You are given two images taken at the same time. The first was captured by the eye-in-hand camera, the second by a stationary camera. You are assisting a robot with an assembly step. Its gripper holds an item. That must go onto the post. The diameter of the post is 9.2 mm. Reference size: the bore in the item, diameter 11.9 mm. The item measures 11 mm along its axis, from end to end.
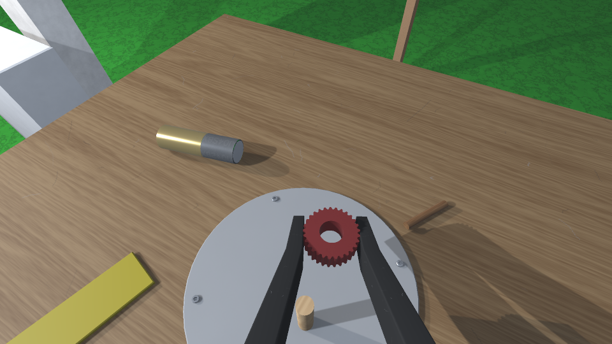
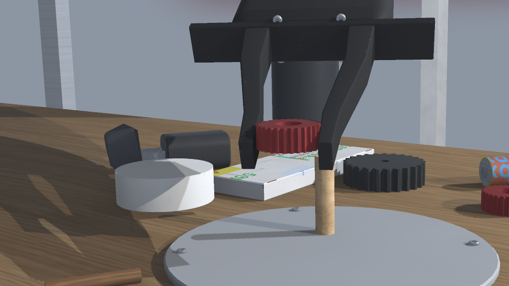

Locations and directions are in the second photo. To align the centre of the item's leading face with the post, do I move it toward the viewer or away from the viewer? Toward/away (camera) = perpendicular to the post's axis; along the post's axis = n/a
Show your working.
The second photo: bottom at (288,147), post at (324,155)
The first photo: bottom at (330,240), post at (304,305)
Let g be the gap along the axis, d the offset away from the second photo's camera, and s the offset to the right in the second photo
s ≈ -16.0 mm
In the second photo it looks 3.5 mm out along the axis: 0.98 g + 0.19 d = 3.5
In the first photo it looks 29.7 mm out along the axis: 0.24 g - 0.97 d - 0.03 s = 29.7
Solving: g = 9.0 mm, d = -27.9 mm
Final answer: away
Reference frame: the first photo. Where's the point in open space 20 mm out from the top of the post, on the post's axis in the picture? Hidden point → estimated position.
(304,293)
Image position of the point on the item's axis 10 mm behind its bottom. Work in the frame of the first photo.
(331,232)
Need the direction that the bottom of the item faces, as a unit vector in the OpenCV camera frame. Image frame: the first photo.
[0.01, 0.61, 0.79]
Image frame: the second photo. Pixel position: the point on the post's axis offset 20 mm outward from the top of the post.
(323,113)
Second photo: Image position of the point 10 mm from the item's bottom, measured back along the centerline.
(288,124)
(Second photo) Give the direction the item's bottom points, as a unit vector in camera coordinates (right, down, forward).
[0.03, 0.98, 0.18]
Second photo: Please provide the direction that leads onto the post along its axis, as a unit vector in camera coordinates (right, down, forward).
[0.03, 0.98, 0.18]
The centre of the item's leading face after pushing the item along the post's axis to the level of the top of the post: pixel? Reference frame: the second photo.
(289,168)
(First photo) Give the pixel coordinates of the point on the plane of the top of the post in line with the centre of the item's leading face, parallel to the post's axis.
(329,248)
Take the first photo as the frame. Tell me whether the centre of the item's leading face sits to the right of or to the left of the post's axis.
right
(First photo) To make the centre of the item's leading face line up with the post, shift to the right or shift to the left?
left
